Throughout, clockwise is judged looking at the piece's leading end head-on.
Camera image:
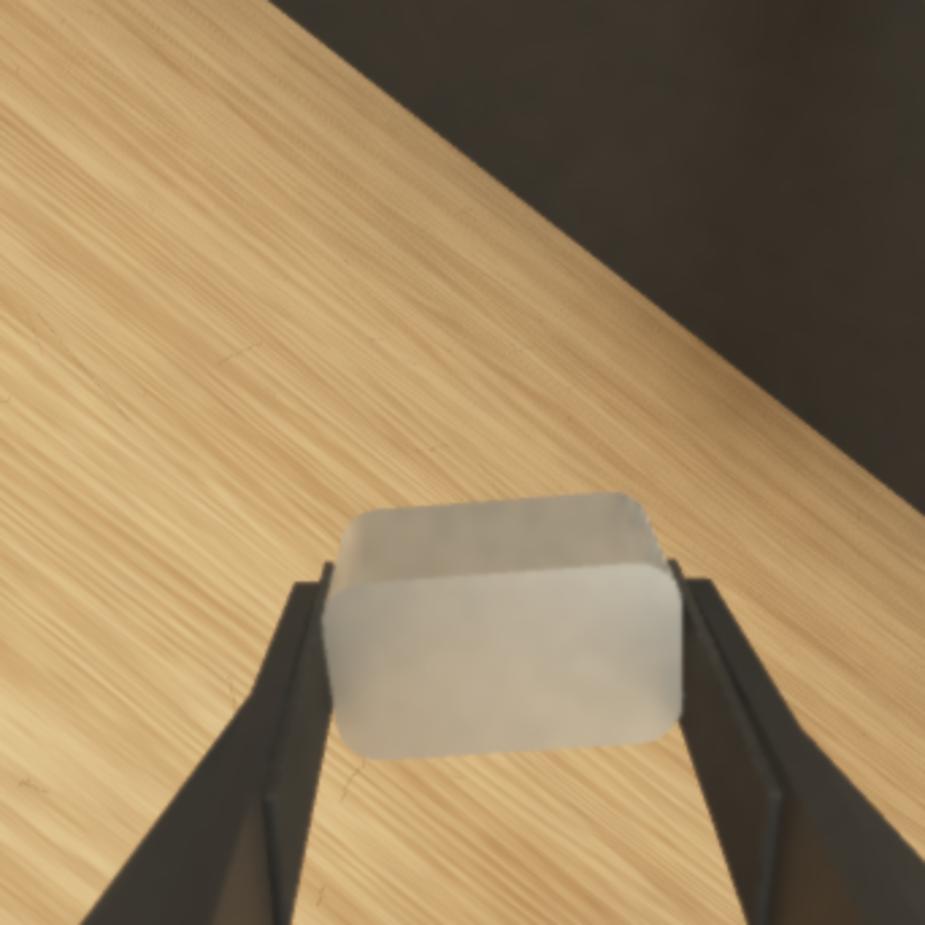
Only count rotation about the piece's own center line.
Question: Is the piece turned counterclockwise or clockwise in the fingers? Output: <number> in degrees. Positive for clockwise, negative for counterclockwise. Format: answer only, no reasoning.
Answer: 4
